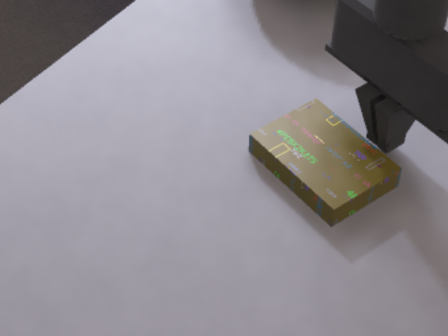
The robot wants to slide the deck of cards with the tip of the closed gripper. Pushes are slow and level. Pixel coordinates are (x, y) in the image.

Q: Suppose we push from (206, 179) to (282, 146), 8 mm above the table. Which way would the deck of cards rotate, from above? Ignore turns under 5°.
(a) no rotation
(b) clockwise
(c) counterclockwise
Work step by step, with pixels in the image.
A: In the image, it goes mostly right.
The center of mass is at (323, 159).
The push's line passes above the center of mass.
Pushing right, above the center of mass, turns it clockwise.
Answer: b
